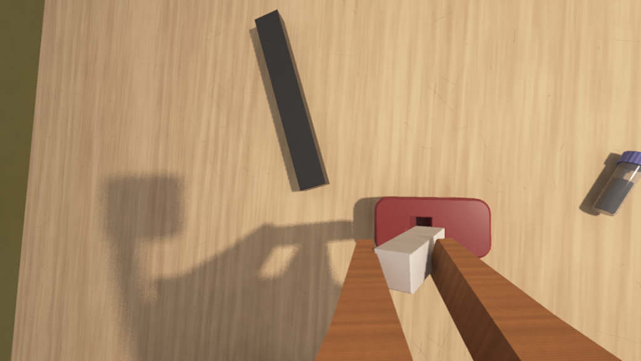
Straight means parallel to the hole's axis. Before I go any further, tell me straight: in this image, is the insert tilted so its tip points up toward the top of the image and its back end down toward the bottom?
Yes

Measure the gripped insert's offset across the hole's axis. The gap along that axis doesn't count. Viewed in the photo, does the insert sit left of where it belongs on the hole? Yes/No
Yes

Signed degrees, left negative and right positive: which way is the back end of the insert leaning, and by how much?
-23°
